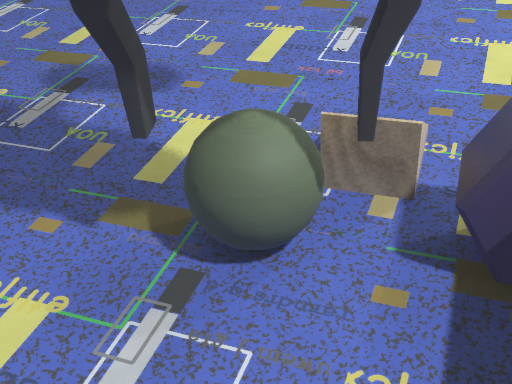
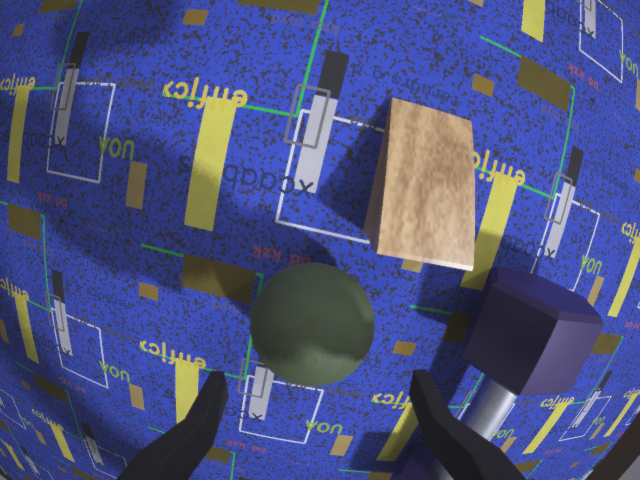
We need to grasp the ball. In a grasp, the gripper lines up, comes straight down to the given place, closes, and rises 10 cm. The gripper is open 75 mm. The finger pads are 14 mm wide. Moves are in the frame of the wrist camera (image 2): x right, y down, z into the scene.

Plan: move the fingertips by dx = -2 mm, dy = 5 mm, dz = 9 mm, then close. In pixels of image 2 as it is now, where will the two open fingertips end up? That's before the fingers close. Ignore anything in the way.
[229, 386] and [401, 385]

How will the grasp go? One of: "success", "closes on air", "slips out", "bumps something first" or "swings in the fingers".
slips out

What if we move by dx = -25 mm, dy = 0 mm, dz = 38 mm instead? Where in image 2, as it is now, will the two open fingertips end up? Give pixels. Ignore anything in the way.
[202, 350] and [344, 354]

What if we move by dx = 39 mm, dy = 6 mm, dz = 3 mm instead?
[322, 398] and [488, 383]
